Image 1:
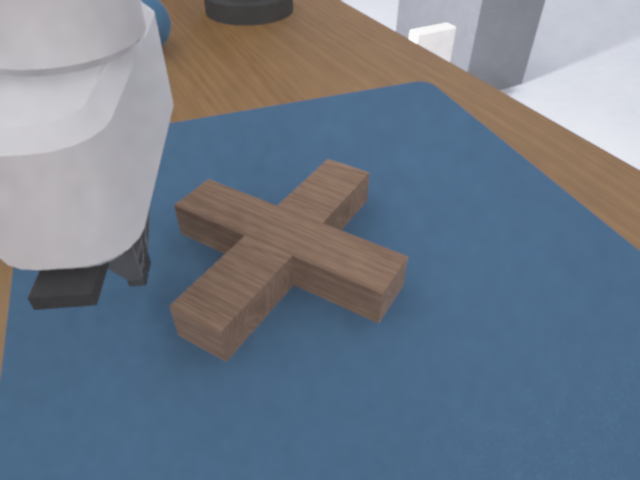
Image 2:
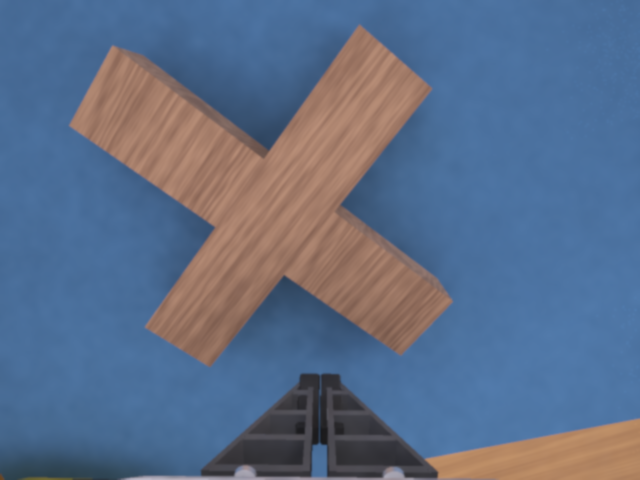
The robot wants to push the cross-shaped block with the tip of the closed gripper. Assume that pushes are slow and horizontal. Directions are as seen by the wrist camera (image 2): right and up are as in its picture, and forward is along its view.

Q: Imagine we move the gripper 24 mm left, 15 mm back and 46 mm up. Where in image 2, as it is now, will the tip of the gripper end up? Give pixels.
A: (247, 259)

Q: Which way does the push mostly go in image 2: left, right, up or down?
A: up

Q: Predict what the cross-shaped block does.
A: It slides, and turns clockwise by about 20° (seen from above).

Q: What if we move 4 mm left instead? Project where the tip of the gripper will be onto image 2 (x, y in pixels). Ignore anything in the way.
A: (308, 381)

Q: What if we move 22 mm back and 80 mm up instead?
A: (320, 155)

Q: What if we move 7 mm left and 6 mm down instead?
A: (301, 398)
